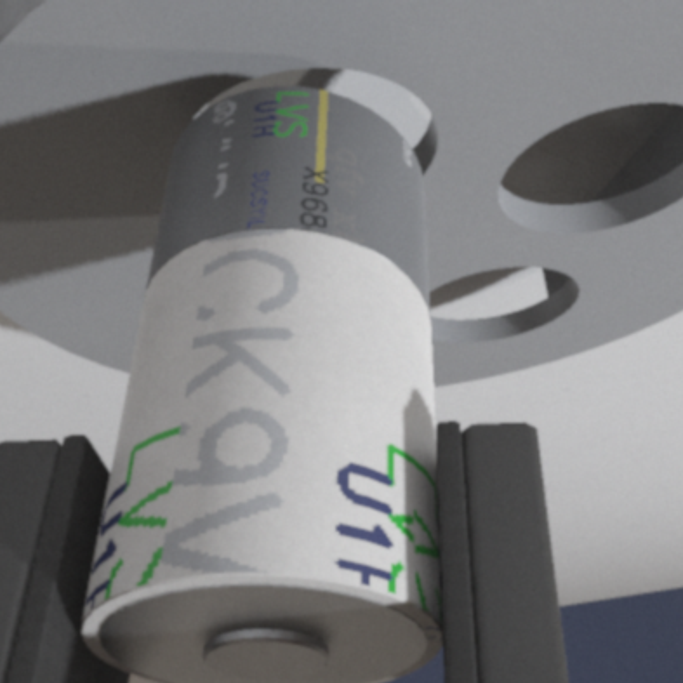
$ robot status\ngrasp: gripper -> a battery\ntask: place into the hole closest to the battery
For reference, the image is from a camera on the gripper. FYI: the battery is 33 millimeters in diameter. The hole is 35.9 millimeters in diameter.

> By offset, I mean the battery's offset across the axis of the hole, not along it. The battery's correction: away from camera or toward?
Away from the camera.

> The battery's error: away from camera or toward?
Toward the camera.

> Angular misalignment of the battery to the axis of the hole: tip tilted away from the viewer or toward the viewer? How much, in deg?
Away, 15.4°

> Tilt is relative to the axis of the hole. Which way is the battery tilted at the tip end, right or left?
Right

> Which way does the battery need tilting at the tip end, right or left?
Left

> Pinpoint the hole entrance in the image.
(312, 155)

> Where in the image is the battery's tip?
(298, 191)

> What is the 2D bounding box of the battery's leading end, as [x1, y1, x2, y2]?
[170, 84, 423, 276]

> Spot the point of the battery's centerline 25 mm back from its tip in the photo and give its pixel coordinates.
(288, 341)

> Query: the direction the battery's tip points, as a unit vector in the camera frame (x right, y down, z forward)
[-0.03, -0.83, 0.56]

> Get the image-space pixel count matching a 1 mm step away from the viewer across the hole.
4.2

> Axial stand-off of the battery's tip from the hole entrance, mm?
9 mm

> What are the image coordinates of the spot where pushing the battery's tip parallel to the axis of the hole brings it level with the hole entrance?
(292, 131)

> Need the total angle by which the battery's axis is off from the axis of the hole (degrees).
16.8°
